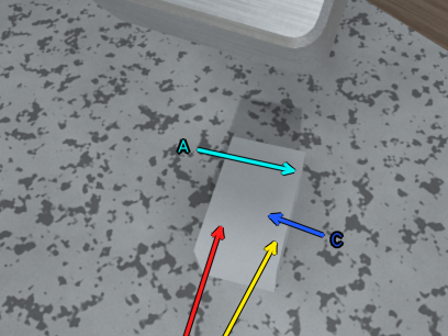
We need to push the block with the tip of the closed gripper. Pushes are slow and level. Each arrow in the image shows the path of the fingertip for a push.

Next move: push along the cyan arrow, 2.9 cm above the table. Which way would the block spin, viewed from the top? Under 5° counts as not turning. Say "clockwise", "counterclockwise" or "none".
clockwise

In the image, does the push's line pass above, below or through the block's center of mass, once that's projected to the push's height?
Above it

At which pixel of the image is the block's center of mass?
(253, 214)

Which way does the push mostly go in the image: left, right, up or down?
right

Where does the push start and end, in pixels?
From (198, 149) to (292, 170)
